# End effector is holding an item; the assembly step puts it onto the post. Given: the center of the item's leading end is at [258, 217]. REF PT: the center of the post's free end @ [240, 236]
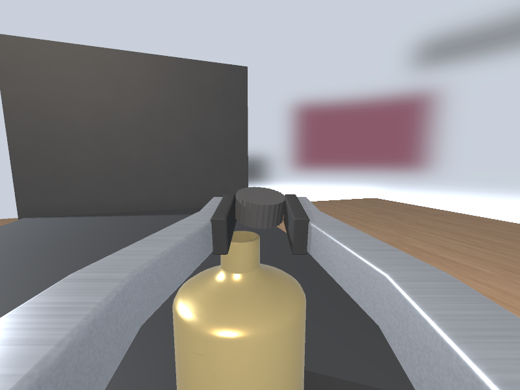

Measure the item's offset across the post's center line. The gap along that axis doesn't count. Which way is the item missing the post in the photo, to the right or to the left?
It's missing it to the right.
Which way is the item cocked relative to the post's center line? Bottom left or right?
left
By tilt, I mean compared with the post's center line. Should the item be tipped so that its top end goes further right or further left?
left
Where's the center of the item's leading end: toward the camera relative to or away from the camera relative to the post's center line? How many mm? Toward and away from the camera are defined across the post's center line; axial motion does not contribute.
away, 2 mm
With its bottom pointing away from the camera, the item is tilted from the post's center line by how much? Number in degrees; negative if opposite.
13.2
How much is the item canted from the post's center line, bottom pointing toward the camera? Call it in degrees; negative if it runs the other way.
-13.2
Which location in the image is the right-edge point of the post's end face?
[259, 236]
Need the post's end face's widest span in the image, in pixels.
38 px
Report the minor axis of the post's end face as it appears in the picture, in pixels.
12 px
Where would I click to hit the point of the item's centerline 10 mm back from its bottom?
[260, 199]
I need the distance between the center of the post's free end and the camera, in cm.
12.2 cm
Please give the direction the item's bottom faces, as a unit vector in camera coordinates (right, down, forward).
[-0.09, 0.93, 0.35]
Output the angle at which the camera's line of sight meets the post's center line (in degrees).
72.4 deg
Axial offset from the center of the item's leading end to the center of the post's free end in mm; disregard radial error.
9 mm
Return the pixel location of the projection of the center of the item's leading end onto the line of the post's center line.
[239, 218]
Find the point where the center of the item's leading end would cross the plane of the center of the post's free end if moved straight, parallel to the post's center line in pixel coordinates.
[258, 235]
